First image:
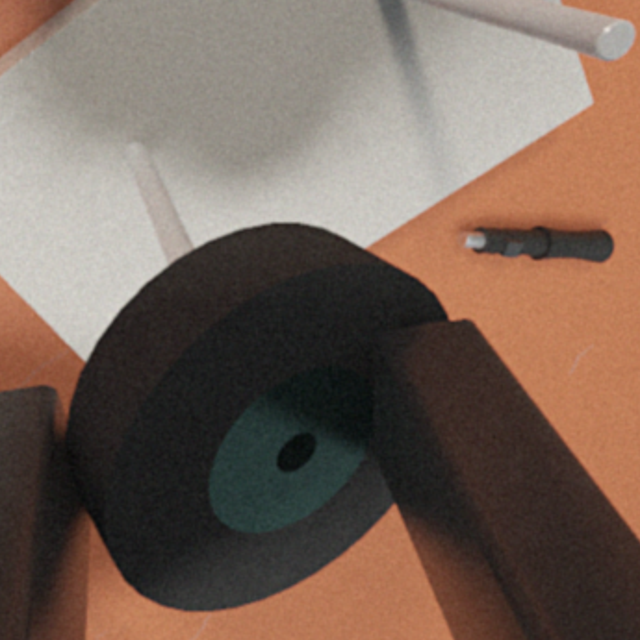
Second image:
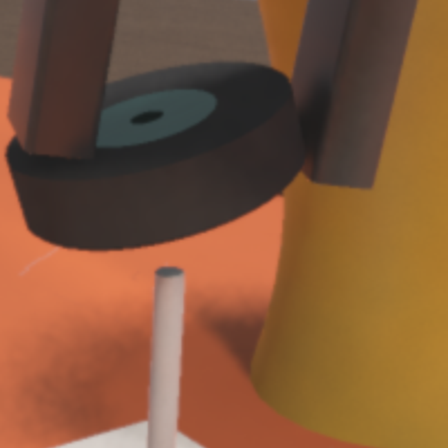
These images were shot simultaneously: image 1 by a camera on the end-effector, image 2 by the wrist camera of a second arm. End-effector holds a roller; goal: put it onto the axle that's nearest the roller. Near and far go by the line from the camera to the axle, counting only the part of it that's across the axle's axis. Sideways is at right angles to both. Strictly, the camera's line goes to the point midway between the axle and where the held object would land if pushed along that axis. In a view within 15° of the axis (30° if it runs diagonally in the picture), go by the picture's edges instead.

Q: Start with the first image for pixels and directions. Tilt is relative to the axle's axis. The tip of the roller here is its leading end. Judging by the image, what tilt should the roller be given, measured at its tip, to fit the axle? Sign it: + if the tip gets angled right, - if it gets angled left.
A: 16°
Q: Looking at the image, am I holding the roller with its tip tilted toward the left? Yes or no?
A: Yes
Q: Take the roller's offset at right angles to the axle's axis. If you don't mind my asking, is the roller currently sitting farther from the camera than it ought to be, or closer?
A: farther
